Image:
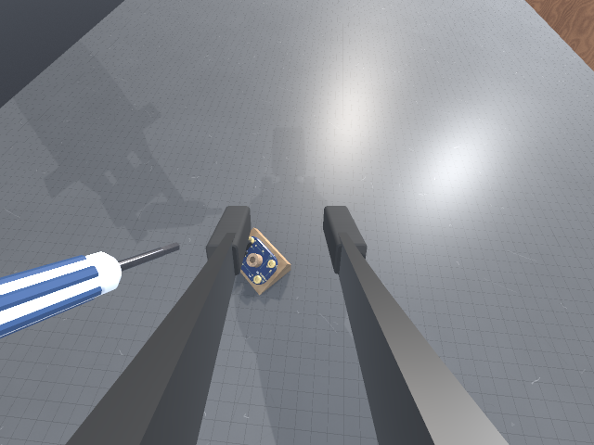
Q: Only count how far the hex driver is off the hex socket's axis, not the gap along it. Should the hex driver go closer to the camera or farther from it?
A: Closer
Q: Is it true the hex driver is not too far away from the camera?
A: No
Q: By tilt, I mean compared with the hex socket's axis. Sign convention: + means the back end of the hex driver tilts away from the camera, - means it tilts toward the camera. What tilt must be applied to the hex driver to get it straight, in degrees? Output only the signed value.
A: -4
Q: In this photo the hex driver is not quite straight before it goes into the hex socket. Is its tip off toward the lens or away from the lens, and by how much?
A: Toward the lens, 4°
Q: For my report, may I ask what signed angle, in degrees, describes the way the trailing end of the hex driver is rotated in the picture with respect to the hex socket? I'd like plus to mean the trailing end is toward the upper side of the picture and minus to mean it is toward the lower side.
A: -26°
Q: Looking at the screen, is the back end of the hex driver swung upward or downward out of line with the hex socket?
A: downward
